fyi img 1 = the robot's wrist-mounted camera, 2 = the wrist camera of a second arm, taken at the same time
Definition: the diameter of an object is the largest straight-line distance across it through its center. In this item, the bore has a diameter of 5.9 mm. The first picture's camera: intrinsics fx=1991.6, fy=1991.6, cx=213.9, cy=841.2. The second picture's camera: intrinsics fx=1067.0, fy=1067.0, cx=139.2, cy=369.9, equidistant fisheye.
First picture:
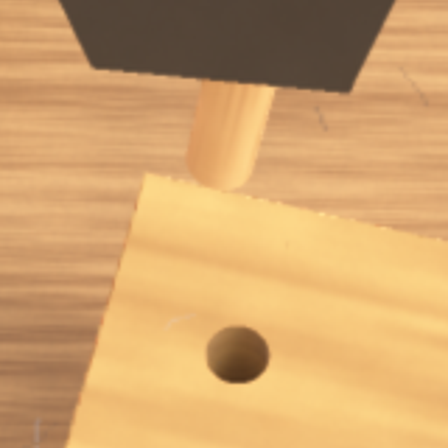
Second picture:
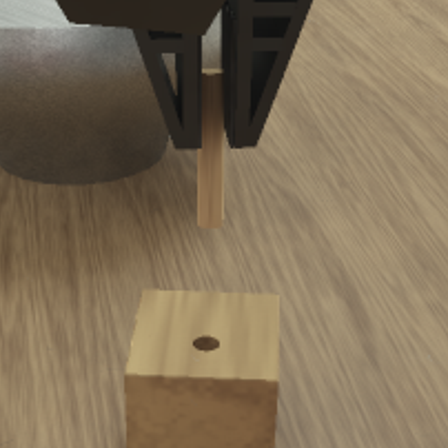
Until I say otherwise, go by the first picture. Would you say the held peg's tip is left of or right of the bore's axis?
Left
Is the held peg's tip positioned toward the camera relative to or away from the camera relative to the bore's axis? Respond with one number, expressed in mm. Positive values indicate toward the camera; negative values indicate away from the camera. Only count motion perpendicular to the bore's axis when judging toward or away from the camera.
0.2
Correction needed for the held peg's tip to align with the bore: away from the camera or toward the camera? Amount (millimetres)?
Away, 0.2 mm
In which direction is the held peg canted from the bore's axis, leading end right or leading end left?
Left
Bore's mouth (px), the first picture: (237, 354)
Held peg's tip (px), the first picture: (219, 160)
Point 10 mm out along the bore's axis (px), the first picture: (241, 296)
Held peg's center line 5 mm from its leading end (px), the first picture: (229, 121)
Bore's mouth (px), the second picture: (206, 343)
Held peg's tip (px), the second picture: (210, 224)
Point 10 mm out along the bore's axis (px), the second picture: (206, 303)
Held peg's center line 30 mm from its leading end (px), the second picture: (209, 76)
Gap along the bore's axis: 29.9 mm
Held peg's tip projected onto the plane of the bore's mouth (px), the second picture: (208, 349)
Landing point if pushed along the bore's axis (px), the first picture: (212, 355)
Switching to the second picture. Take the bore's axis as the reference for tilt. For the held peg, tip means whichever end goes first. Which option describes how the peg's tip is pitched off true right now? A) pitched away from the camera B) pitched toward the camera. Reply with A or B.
B
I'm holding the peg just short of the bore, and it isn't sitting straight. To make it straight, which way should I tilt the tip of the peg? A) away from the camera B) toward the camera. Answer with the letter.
A
